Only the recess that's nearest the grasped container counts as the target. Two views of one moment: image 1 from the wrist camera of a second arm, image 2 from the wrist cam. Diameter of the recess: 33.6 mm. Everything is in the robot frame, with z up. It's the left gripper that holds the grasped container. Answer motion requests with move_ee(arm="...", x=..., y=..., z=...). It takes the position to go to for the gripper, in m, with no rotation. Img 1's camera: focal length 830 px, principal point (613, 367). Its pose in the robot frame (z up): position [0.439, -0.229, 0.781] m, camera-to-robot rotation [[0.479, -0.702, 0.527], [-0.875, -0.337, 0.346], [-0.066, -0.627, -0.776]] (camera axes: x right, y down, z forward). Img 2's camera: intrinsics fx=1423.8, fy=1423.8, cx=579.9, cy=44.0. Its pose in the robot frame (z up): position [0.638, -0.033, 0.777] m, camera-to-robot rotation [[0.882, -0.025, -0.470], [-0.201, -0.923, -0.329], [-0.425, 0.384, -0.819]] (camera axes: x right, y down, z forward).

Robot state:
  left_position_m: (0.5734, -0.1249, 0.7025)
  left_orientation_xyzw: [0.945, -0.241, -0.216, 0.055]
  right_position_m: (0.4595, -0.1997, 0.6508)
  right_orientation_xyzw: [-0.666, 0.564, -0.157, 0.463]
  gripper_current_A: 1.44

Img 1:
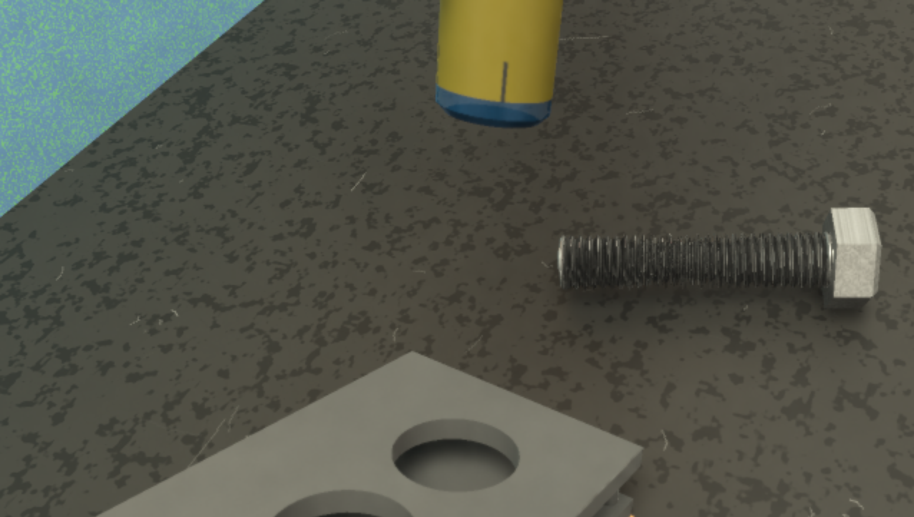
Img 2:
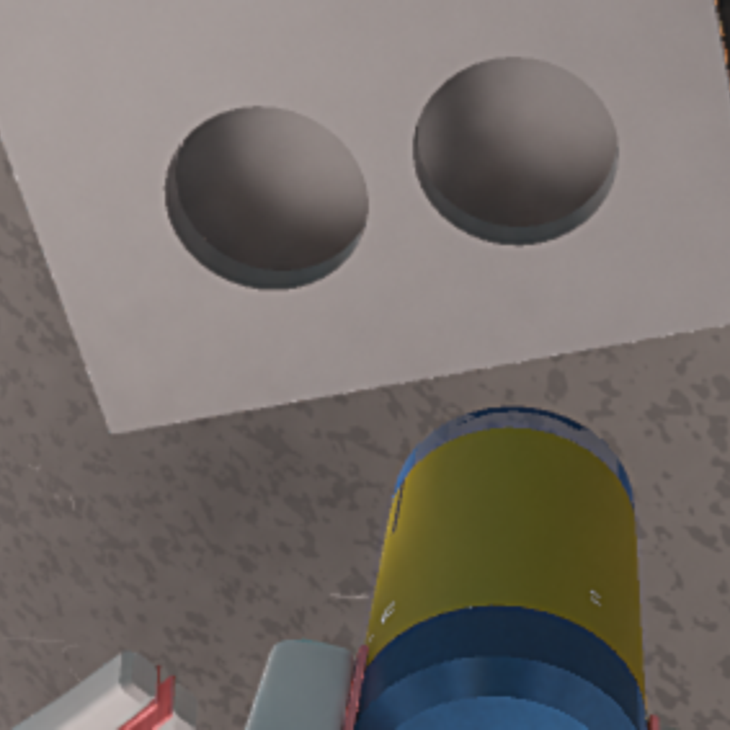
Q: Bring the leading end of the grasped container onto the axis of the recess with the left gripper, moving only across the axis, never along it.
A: move_ee(arm="left", x=0.5701, y=-0.1244, z=0.7041)
